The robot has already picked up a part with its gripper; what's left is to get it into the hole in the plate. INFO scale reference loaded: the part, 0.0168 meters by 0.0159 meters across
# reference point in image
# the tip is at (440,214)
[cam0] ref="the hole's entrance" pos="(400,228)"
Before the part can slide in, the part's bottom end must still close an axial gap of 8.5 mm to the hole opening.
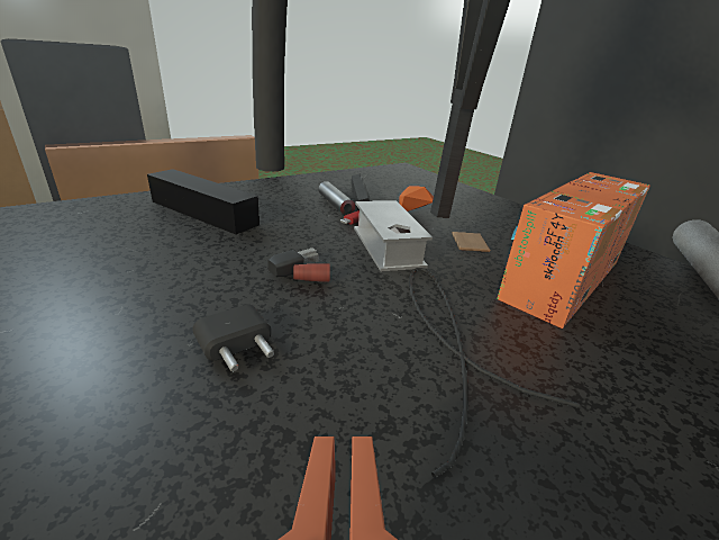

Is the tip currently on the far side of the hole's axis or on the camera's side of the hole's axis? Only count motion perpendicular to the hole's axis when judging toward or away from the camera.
Far side
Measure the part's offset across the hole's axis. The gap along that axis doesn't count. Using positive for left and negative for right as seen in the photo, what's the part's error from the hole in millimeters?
-30 mm
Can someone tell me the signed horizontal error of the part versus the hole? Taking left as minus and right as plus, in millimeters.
+30 mm
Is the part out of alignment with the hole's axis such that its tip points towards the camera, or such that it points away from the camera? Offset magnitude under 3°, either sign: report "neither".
neither
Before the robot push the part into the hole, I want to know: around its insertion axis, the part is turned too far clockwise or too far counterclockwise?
Too far clockwise
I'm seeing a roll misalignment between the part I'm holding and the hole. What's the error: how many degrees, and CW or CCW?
10° CW
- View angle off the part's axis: 69°
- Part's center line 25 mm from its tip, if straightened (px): (446,184)
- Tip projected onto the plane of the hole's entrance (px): (439,224)
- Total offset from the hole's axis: 38 mm
